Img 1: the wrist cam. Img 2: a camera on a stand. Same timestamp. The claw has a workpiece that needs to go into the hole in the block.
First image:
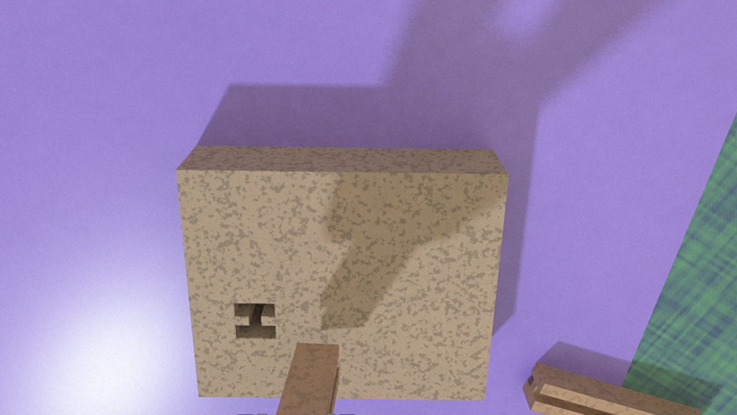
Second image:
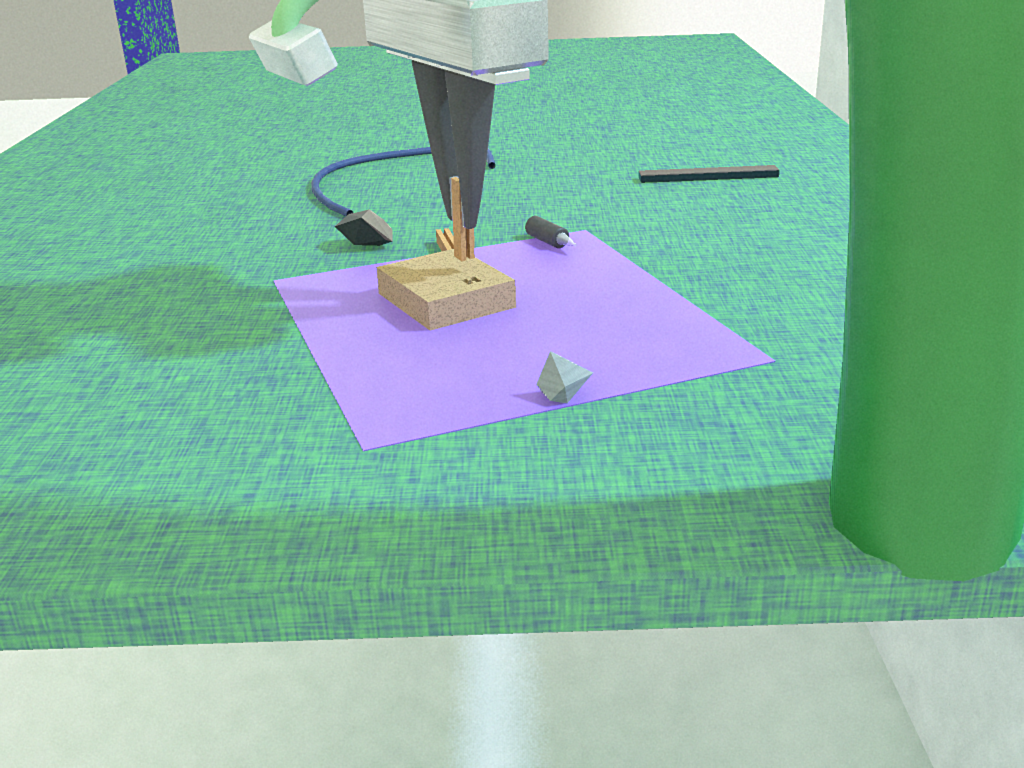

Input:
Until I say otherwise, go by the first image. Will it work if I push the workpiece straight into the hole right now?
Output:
No. Tilt the workpiece's back end 4.4° right, pivoting on its tip. Shift the workpiece 17 mm left and 1 mm toward the camera. Then slide it straight in.
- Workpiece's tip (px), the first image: (318, 361)
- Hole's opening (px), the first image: (255, 321)
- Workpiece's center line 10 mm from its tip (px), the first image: (312, 387)
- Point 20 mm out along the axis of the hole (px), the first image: (240, 371)
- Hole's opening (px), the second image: (471, 280)
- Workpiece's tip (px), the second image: (464, 257)
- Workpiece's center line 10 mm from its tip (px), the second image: (464, 242)
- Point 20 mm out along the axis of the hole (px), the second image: (469, 250)
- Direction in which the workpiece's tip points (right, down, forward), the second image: [0.01, 0.86, 0.52]
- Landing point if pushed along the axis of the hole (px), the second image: (465, 271)
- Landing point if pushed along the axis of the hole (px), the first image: (320, 337)

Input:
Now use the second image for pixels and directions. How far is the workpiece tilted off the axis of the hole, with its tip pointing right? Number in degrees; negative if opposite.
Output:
-1.3

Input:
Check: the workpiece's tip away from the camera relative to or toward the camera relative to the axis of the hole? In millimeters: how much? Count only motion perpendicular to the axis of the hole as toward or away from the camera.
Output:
16 mm away

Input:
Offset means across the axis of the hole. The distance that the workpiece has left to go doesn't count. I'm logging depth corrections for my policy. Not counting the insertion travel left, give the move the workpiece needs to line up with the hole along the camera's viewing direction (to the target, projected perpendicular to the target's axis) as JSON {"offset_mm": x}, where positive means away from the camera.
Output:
{"offset_mm": -16}
